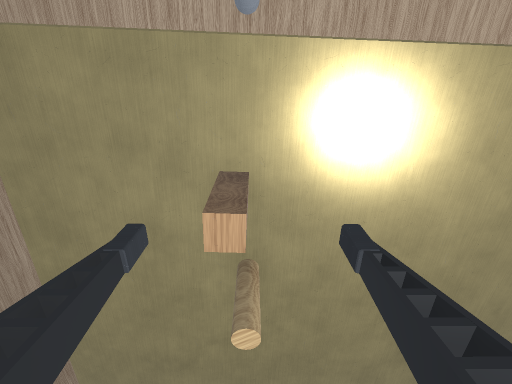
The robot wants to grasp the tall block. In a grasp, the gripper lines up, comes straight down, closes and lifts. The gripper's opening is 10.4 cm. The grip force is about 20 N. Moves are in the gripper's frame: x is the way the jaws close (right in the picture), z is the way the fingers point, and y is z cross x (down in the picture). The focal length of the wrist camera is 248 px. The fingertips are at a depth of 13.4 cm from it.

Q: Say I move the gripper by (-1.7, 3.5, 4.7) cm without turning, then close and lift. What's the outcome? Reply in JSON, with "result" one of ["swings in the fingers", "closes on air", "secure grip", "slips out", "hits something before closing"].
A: {"result": "closes on air"}

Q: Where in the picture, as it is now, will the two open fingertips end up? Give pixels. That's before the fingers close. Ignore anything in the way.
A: (156, 240) and (292, 240)

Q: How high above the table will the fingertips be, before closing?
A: 11.2 cm

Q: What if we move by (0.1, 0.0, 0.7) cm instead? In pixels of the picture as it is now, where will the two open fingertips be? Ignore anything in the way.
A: (154, 227) and (337, 227)

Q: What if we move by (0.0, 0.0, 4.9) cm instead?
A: (174, 197) and (318, 197)

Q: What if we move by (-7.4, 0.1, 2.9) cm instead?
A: (50, 211) and (212, 211)

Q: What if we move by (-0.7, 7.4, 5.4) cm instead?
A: (178, 274) and (299, 274)
